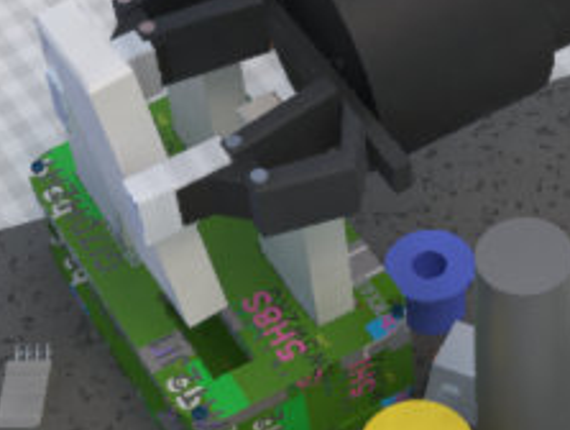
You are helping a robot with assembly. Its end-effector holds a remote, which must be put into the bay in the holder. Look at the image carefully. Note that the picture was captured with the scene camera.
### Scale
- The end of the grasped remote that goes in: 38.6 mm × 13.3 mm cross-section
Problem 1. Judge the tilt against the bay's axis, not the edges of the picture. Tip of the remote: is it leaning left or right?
Right.

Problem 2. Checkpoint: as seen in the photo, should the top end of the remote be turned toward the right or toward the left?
right

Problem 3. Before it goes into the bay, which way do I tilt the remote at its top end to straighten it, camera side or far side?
Camera side

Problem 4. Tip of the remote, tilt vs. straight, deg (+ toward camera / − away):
3.1°

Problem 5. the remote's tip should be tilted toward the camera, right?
no

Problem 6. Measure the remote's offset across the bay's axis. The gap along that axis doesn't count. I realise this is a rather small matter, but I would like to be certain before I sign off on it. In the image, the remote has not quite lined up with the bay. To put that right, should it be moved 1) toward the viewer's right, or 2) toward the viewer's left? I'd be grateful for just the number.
1

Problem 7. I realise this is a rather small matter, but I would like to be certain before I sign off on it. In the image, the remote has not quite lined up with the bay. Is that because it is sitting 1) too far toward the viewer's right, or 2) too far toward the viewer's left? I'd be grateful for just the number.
2

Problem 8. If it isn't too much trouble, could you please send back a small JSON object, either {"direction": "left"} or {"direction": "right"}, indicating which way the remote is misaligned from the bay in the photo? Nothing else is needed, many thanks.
{"direction": "left"}
